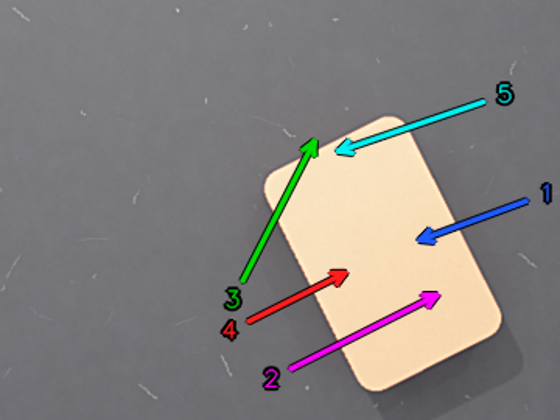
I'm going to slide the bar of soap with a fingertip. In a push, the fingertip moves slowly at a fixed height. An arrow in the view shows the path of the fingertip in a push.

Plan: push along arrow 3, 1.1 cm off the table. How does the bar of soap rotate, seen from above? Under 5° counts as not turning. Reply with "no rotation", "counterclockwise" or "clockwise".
clockwise
